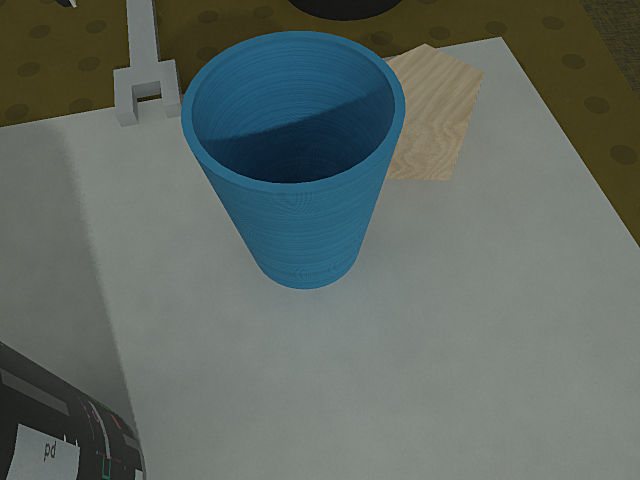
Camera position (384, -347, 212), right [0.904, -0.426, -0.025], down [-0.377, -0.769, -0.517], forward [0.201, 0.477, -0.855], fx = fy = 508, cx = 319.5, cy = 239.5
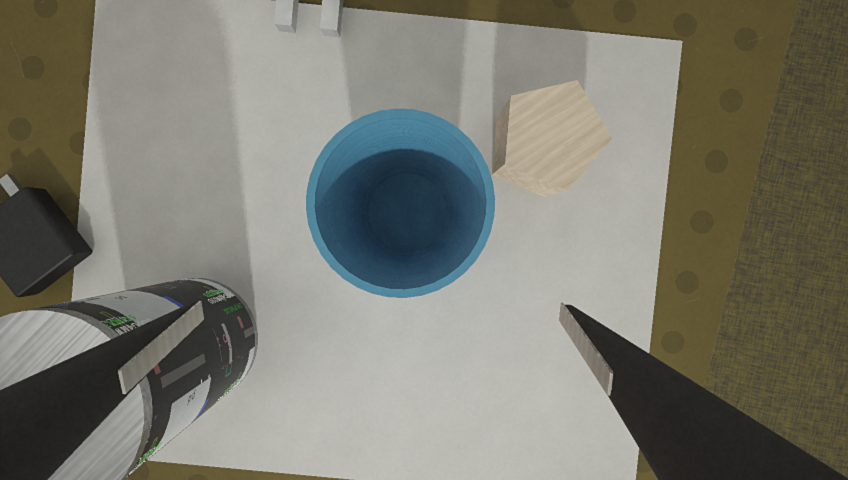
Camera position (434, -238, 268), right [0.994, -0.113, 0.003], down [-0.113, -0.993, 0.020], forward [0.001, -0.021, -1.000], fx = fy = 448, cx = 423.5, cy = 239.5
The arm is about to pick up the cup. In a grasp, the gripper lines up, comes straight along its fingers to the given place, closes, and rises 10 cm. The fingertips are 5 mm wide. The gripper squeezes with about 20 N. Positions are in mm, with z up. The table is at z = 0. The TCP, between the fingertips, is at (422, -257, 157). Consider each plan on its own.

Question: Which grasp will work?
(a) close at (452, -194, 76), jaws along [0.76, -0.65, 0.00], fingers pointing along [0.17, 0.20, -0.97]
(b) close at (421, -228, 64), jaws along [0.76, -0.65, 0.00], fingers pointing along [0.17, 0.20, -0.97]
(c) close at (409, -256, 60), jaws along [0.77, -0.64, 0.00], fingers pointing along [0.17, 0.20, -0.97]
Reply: (b)

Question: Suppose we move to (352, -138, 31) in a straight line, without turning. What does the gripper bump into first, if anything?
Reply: The cup

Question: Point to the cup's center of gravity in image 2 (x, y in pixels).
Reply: (405, 209)

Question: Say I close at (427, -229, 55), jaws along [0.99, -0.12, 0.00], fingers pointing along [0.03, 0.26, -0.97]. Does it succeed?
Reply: Yes

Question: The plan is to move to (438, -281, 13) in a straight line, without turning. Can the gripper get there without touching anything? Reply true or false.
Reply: true

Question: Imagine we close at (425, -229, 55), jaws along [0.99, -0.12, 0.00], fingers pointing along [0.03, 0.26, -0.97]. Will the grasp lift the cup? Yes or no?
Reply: Yes

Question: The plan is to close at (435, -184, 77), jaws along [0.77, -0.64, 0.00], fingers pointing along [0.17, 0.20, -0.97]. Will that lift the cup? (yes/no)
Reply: no

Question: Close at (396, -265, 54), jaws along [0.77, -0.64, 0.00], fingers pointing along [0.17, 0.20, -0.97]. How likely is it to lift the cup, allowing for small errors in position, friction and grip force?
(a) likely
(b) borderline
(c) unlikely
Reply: c

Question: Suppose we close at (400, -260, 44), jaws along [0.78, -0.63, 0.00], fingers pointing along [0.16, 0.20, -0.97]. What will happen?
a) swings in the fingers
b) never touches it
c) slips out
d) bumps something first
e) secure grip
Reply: b

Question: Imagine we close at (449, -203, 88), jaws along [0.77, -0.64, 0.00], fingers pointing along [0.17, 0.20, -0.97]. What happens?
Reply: It slips out as the fingers close.
